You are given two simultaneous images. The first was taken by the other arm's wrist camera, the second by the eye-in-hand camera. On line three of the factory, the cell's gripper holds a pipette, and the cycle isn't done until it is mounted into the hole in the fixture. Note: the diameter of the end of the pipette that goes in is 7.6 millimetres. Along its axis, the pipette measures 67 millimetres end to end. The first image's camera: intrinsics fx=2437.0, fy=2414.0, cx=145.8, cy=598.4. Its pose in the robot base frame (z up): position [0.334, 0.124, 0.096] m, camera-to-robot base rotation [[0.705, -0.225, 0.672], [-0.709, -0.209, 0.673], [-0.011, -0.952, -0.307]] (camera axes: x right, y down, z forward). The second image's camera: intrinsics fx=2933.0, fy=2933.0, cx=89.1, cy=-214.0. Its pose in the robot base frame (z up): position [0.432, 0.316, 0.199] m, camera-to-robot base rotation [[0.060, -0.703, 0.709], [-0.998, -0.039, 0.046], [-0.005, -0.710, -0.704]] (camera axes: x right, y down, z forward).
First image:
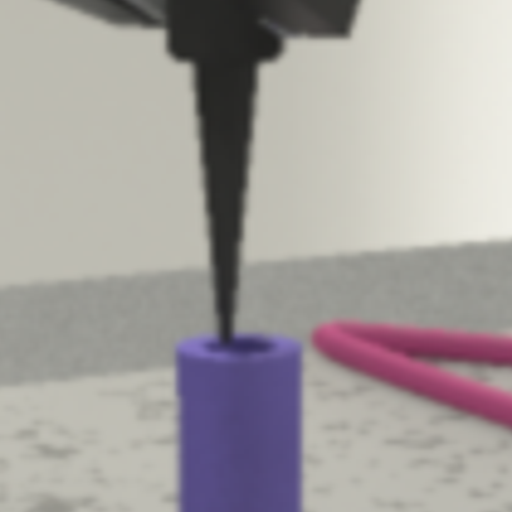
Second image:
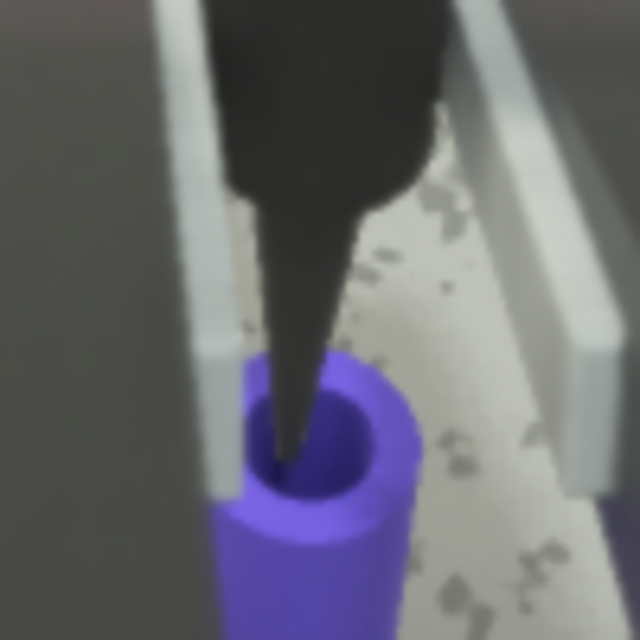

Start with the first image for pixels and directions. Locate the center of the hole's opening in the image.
[239, 346]
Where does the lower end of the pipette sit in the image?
[225, 345]
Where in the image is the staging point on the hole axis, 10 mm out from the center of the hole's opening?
[239, 259]
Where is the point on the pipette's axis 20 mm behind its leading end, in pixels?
[225, 169]
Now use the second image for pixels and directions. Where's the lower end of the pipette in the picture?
[288, 454]
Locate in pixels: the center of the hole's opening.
[307, 442]
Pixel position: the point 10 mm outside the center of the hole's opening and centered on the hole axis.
[315, 351]
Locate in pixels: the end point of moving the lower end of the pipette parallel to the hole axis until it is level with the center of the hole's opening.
[288, 456]
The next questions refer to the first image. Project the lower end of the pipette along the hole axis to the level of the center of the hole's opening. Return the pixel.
[225, 346]
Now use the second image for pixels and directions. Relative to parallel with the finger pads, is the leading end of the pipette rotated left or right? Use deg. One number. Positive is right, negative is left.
0
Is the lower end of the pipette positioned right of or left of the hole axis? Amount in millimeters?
1 mm left
